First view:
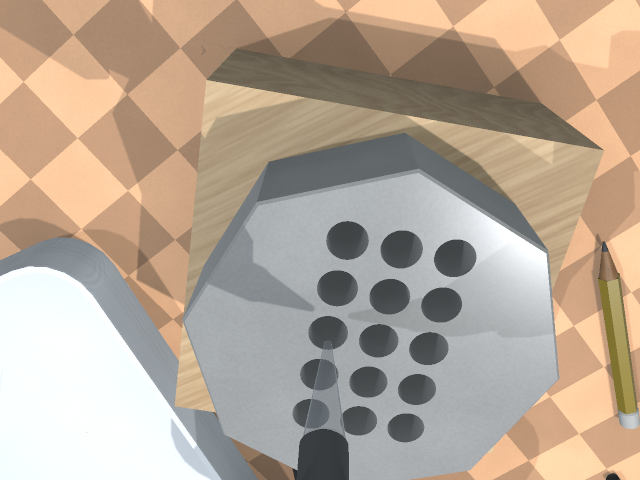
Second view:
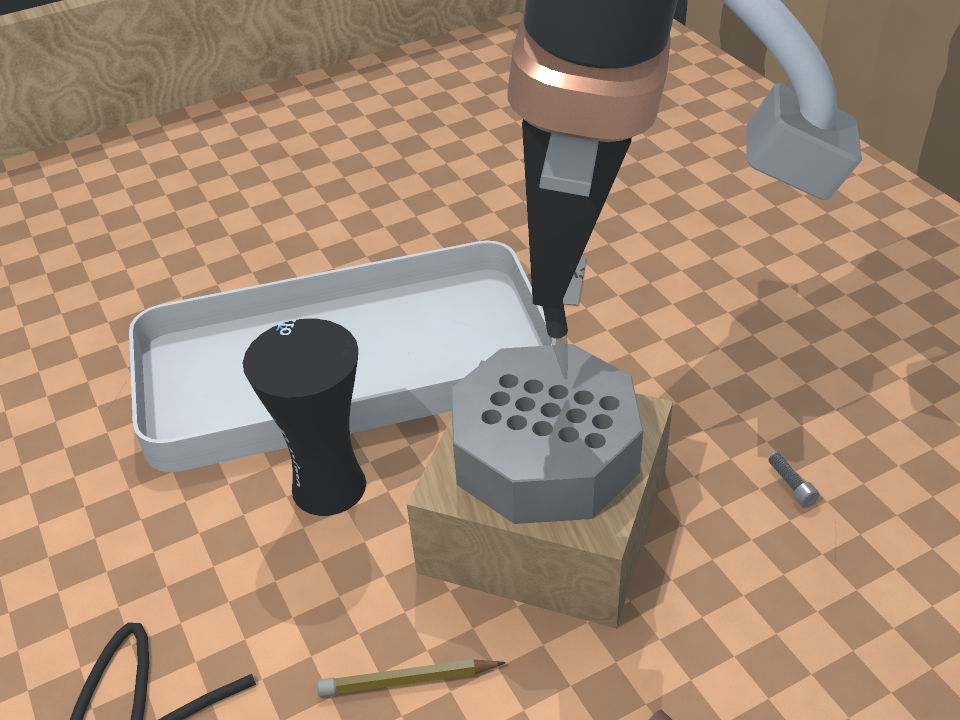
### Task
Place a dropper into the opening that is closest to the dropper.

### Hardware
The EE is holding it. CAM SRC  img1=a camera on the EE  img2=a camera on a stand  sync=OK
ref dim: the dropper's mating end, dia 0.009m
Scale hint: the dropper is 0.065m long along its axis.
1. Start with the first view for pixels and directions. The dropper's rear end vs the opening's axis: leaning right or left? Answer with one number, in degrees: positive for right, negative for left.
-1
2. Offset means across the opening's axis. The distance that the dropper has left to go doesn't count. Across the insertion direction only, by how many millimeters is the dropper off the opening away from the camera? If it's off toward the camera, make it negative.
-3.7 mm
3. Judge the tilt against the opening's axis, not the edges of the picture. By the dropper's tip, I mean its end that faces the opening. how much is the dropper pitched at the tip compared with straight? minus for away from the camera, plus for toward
+8°
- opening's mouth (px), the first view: (328, 333)
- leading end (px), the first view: (327, 343)
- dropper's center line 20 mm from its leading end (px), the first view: (325, 405)
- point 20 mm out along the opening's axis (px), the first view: (327, 381)
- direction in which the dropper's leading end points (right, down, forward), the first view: [0.04, -0.54, 0.84]
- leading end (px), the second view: (565, 378)
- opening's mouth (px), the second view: (558, 391)
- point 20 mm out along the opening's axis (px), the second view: (558, 363)
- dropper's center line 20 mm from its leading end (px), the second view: (560, 348)
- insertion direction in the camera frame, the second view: [0.05, 0.73, 0.68]
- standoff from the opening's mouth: 10.1 mm
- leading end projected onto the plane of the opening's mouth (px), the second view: (565, 392)
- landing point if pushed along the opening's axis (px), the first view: (328, 320)
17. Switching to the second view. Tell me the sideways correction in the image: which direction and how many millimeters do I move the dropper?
Left, 3.6 mm
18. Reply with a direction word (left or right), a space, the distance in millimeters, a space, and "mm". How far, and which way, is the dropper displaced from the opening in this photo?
right 3.6 mm
